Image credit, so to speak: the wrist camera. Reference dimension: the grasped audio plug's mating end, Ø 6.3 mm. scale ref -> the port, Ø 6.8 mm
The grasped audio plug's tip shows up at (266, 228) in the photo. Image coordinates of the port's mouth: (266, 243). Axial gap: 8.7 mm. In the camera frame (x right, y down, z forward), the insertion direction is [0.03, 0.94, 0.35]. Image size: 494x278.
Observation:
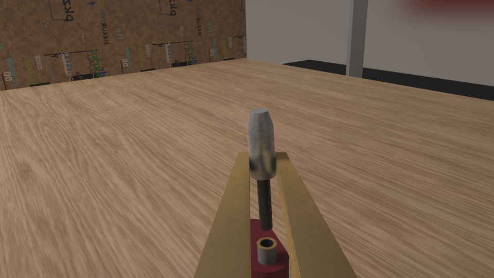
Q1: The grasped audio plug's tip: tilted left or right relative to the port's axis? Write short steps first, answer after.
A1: Tip at (266, 228)
50 mm back along its center line: (260, 134)
If it were straight, that would be at (265, 134)
The difference has a component of 4.6 px left
At about 2.22 px/mm, that's 4.6 / 2.22 = 2.1 mm
Its top leans asin(2.1 / 50) = 2° that way, so its tip points right
=> Right
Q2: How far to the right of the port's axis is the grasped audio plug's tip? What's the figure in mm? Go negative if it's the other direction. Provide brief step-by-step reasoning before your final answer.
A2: Tip at (266, 228), port at (266, 243)
Gap along the axis ≈ 8.7 mm
Pushed straight in, it lands at (266, 243)
Its miss has a component of 0.0 px left
Scale that way ≈ 1.98 px/mm
Offset = 0.0 / 1.98 = 0.0 mm
=> 0.0
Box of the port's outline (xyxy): [260, 239, 273, 247]
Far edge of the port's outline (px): (266, 239)
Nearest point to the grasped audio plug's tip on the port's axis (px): (266, 228)
